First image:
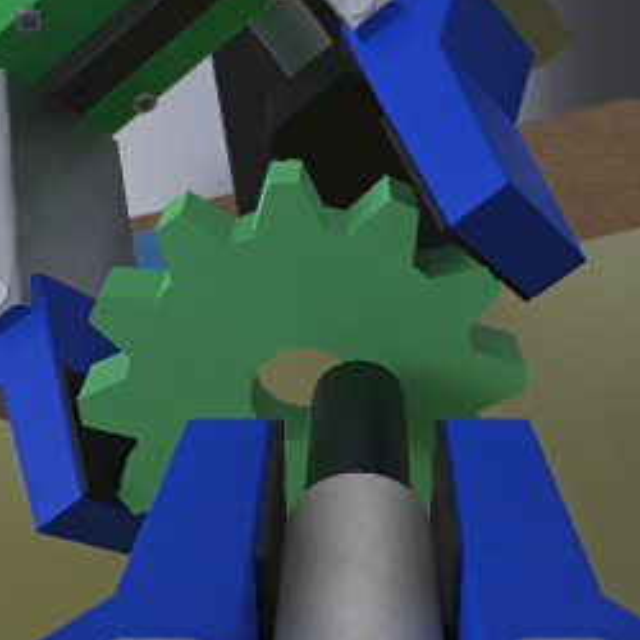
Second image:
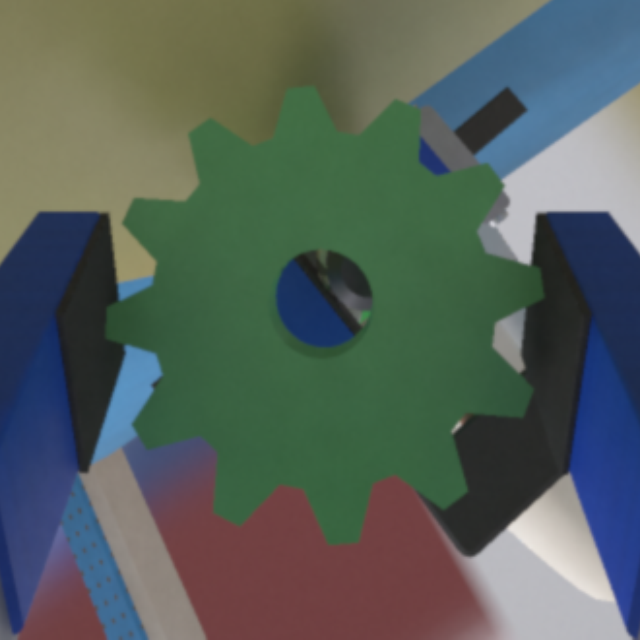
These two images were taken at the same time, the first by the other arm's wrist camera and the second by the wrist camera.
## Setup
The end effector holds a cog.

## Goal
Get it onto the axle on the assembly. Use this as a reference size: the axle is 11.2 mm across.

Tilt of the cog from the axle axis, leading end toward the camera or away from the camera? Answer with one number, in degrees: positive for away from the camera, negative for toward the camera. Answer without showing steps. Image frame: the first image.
-2
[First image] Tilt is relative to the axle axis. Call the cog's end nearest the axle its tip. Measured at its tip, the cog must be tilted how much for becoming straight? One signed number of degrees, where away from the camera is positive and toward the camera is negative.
+2°
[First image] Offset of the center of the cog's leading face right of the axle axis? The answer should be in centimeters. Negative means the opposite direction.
-0.67
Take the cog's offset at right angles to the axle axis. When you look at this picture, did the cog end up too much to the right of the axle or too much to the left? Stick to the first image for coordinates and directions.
left
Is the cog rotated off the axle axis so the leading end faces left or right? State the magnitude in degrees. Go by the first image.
right, 2°
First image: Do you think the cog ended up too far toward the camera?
No
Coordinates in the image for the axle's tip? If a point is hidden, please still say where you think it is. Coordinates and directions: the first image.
[358, 392]
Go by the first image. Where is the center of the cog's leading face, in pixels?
[303, 395]
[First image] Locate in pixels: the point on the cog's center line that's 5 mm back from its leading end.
[304, 375]
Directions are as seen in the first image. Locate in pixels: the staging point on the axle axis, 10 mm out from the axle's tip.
[358, 352]
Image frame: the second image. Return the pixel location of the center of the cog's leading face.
[323, 296]
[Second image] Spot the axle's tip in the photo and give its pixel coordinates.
[367, 270]
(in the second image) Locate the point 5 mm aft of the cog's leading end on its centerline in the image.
[322, 300]
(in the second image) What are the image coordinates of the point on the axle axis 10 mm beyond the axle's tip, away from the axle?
[371, 276]
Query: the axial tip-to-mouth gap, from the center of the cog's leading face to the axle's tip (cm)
0.14 cm
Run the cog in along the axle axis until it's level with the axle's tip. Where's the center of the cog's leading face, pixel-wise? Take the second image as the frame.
[323, 295]
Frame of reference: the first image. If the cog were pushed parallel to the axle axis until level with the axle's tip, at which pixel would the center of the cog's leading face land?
[303, 401]
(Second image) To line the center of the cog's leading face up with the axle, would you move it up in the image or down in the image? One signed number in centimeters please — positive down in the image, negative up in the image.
-0.33
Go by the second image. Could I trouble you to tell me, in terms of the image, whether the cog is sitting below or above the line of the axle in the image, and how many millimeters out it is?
Below, 3.3 mm
